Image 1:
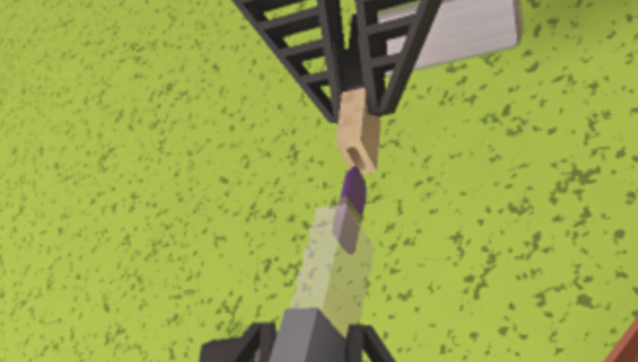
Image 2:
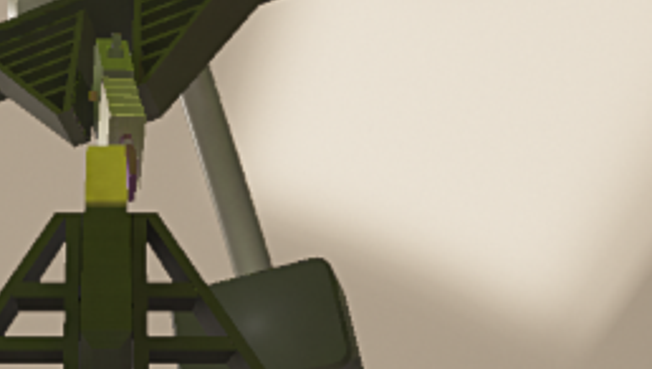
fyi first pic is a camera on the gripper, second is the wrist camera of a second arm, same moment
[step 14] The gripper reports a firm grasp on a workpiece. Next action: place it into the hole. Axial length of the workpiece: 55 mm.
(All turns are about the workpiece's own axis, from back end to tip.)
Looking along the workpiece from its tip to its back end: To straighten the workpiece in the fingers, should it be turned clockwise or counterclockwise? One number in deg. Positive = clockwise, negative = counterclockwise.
-27
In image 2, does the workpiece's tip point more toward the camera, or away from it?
toward
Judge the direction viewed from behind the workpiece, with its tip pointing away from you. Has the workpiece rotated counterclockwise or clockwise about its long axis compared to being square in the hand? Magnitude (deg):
27° counterclockwise
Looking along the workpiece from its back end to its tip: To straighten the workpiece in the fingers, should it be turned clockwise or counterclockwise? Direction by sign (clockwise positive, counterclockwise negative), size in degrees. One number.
27
